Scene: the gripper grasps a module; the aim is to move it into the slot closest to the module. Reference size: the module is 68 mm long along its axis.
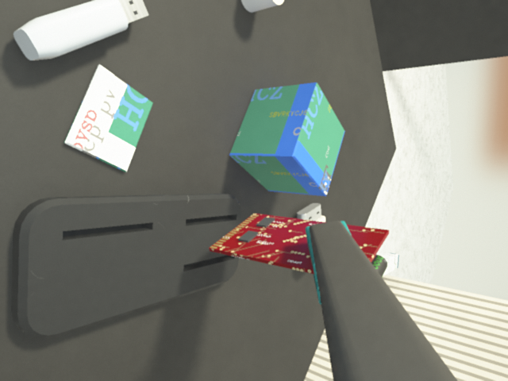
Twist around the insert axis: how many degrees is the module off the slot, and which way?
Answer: 22°, counterclockwise

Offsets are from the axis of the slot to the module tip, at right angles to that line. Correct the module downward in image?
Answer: No
